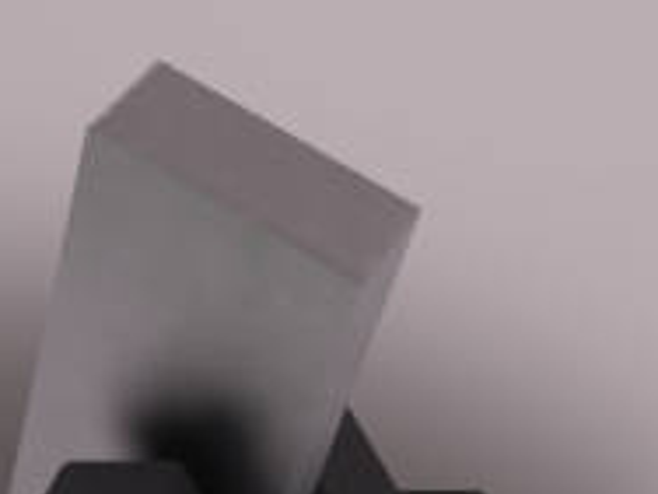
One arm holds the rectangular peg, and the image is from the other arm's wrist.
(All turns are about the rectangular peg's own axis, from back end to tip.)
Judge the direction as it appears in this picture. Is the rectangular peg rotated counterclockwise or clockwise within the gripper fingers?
Clockwise

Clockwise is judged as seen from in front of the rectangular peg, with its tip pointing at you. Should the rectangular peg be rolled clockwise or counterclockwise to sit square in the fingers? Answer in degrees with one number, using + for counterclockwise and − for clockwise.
8

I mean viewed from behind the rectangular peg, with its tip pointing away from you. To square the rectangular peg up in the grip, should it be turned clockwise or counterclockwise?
Clockwise

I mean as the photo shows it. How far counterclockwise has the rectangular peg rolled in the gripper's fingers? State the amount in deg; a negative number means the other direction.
-8
